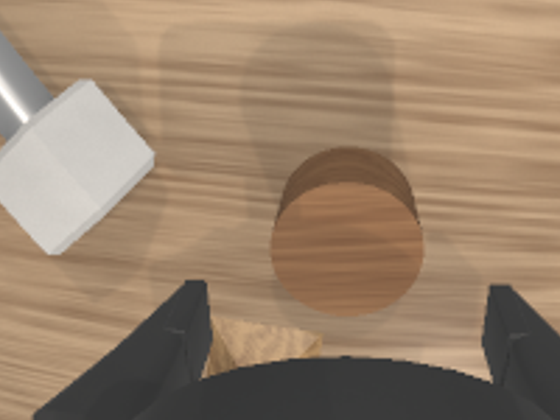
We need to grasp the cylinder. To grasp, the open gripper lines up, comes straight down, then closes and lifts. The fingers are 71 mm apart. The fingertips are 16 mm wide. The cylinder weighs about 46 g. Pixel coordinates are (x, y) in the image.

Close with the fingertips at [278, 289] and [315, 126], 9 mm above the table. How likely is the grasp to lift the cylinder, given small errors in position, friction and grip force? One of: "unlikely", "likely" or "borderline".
borderline
